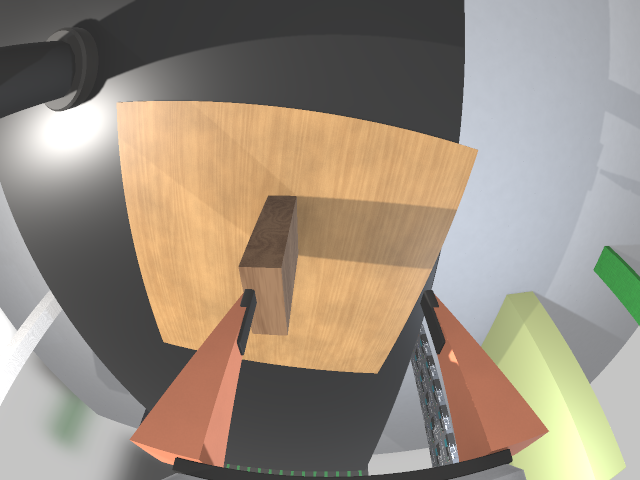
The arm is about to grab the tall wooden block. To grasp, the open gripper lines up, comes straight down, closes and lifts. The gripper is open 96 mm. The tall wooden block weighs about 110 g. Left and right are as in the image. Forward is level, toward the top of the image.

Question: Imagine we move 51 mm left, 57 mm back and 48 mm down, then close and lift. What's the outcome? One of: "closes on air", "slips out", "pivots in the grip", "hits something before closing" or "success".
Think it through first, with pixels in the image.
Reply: Open fingertips: (217, 303) and (330, 308)
Their height above the table: 78 mm
Way in: clear.
The fingers overlap it by 30 mm from their tips.
Width at the pads: 26 mm
Once gripped, the pads press on it head-on.
Weight: about 110 g
Center of mass: (275, 258), 32 mm horizontally from the middle of where it's gripped
The pads can hold that.
Answer: success

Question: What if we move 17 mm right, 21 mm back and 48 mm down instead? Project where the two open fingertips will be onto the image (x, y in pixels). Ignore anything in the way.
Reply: (294, 272) and (420, 273)

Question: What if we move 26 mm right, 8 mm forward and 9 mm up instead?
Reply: (298, 297) and (469, 295)
